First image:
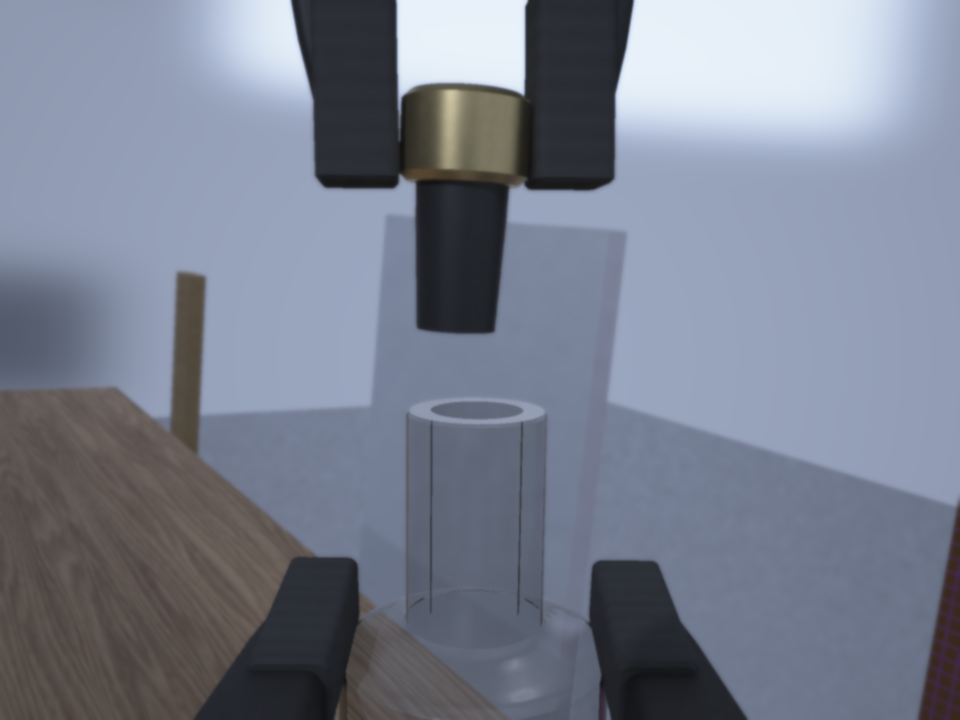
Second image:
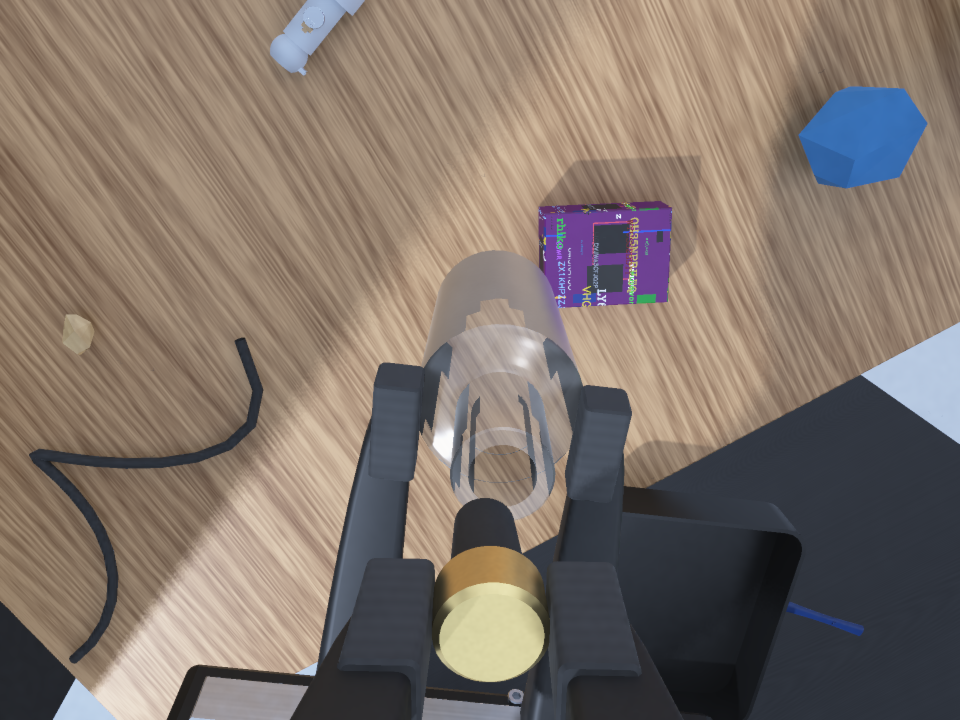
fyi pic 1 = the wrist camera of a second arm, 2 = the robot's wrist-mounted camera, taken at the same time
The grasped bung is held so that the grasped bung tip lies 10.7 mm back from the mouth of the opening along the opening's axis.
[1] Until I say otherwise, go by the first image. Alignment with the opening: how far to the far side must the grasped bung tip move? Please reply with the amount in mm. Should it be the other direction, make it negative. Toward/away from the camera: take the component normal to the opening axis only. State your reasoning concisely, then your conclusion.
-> The first image: tip at (455, 329), opening at (477, 409)
The second image: tip at (484, 524), opening at (502, 476)
Let g be the gap along the axis, d the offset away from the first image's camera, and s the offset to the right in the first image
s ≈ -2.8 mm
In the first image it looks 9.8 mm out along the axis: 0.98 g + 0.2 d = 9.8
In the second image it looks 7.5 mm out along the axis: 0.45 g - 0.88 d + 0.13 s = 7.5
Solving: g = 10.7 mm, d = -3.5 mm
Final answer: 3.5
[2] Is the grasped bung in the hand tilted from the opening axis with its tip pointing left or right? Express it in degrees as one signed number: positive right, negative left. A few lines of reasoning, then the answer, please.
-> Tip at (455, 329)
20 mm back along its center line: (463, 162)
If it were straight, that would be at (457, 162)
The difference has a component of 6.5 px right
At about 8.4 px/mm, that's 6.5 / 8.4 = 0.8 mm
Its back end leans asin(0.8 / 20) = 2° that way, so its tip points left
Final answer: -2
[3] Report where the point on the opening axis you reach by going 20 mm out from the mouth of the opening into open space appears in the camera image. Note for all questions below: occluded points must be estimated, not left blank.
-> (479, 252)
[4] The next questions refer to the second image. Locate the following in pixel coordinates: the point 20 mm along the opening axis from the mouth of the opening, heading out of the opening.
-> (505, 538)
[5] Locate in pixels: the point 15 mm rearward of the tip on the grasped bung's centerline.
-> (488, 579)
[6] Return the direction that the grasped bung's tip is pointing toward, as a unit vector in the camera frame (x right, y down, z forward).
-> [-0.04, -0.33, 0.94]
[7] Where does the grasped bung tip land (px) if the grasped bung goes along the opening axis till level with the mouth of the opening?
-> (484, 492)
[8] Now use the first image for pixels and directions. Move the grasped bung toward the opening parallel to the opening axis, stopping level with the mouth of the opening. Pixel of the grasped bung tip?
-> (454, 415)
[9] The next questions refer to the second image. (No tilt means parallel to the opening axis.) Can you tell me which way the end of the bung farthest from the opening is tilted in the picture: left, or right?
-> Right
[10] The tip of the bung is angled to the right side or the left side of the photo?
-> It is angled to the left side.
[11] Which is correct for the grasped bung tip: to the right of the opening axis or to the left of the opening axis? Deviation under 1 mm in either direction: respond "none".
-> left
